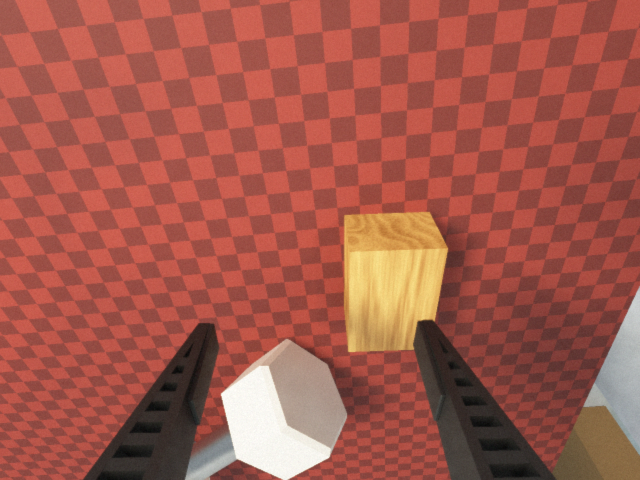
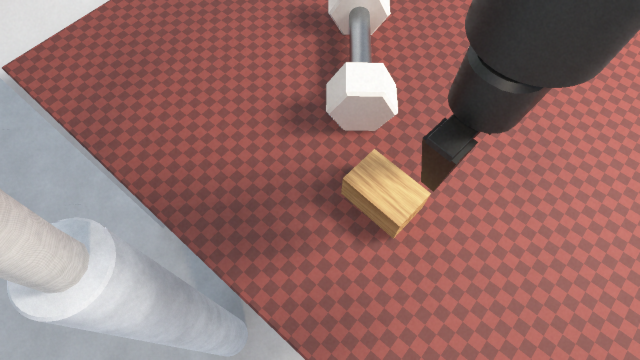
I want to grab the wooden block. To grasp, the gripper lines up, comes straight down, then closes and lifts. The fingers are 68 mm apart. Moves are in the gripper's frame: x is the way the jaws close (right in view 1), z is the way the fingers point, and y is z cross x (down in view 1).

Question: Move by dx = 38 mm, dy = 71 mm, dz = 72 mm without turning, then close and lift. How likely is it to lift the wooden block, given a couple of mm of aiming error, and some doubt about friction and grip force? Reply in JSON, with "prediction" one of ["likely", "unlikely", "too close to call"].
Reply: {"prediction": "too close to call"}

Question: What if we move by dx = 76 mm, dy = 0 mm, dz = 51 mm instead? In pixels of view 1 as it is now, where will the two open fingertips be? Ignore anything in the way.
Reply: (407, 248) and (555, 246)

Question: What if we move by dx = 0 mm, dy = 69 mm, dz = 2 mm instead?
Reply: (241, 438) and (393, 436)
